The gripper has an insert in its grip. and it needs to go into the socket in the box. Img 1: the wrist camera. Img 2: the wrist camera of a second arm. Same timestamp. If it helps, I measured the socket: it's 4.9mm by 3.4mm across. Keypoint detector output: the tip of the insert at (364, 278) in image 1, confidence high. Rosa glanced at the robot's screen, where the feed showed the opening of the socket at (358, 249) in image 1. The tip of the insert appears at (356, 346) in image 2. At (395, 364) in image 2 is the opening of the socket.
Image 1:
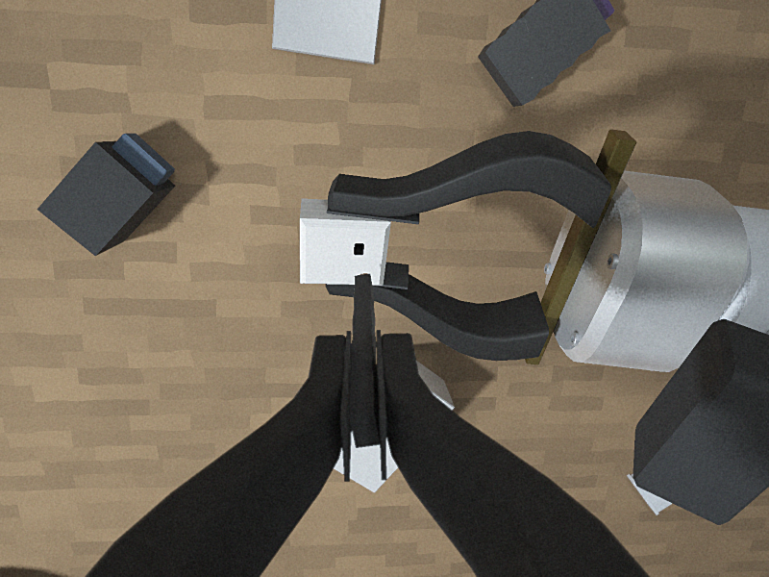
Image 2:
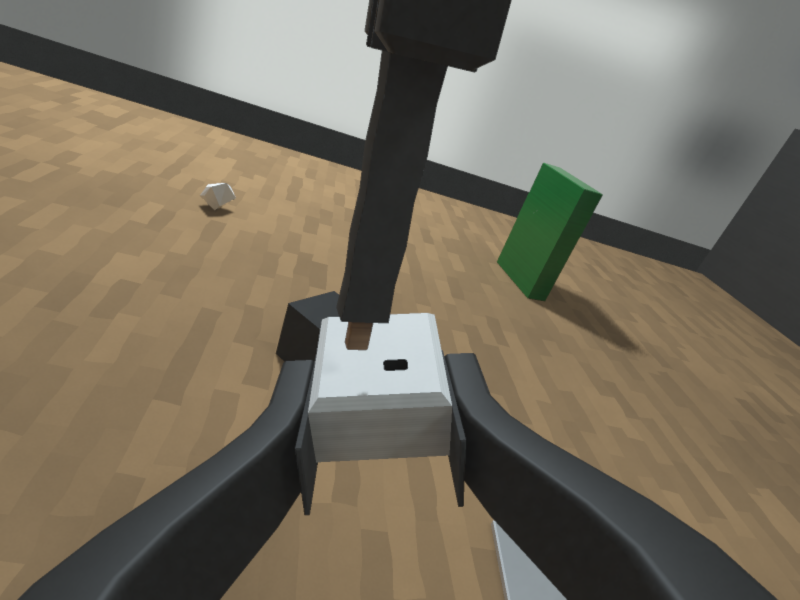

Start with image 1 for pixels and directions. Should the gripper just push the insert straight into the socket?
No. Tilt the insert's tail end 2° right and 14° away from the camera, pivoting on its tip. Twist it 13° clockwise, as seen from its tail end. Move the insert 1 mm left and 8 mm towards the camera. Then guide it straight in.
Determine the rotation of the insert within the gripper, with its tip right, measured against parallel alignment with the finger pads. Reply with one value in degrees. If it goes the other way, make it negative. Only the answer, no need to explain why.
0
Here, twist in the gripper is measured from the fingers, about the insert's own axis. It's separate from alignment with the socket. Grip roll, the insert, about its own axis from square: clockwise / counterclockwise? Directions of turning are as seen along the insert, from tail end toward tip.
Counterclockwise
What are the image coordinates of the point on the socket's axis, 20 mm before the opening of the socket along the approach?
(362, 284)
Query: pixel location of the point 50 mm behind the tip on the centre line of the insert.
(364, 357)
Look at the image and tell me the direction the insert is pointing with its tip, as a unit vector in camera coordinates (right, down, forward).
[-0.04, -0.41, 0.91]
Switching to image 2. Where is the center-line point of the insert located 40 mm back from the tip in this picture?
(399, 134)
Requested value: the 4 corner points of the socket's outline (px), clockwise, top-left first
(383, 360), (407, 359), (408, 369), (383, 370)
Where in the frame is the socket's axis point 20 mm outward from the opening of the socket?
(393, 280)
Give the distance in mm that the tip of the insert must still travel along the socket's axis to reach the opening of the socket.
7 mm
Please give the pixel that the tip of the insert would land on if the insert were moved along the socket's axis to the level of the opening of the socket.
(358, 373)
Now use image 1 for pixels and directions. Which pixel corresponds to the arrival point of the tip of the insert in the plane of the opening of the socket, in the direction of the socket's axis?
(363, 267)
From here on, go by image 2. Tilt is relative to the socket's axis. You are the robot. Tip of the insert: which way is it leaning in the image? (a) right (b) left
b
